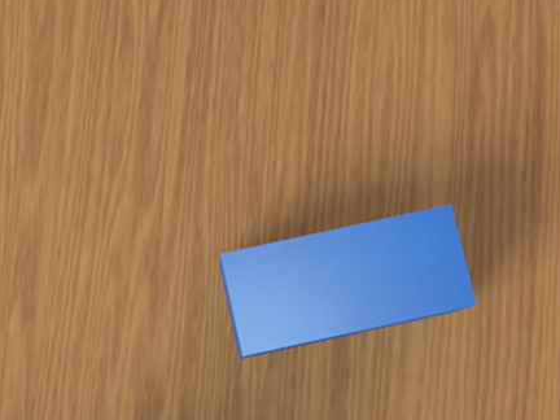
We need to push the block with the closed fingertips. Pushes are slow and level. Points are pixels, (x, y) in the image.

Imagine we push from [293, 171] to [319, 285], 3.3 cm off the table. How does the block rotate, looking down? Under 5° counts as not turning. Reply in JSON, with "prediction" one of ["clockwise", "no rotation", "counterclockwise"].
{"prediction": "counterclockwise"}
